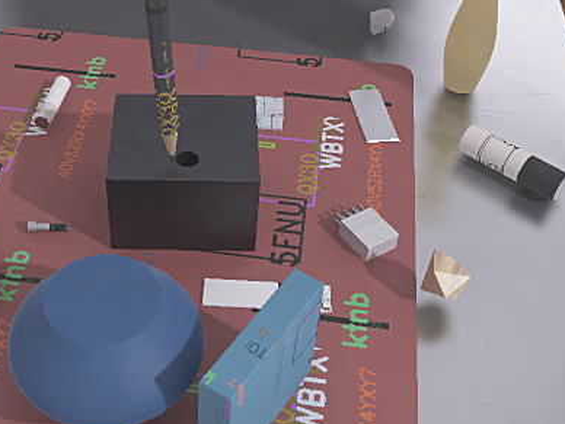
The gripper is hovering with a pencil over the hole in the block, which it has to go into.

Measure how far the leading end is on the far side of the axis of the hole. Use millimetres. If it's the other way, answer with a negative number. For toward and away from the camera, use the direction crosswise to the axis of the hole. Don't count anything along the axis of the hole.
-4.0
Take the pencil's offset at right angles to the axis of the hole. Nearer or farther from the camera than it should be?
nearer
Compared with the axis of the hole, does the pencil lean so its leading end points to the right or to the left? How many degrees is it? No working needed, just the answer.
Right, 4°
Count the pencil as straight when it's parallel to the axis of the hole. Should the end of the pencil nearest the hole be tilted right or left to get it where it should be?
left
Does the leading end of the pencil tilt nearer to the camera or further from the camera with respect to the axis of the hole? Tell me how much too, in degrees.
Nearer, 3°
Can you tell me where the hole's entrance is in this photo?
(187, 159)
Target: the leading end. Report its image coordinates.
(172, 161)
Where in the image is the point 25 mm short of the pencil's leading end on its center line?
(168, 123)
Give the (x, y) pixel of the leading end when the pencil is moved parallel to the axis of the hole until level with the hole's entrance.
(172, 164)
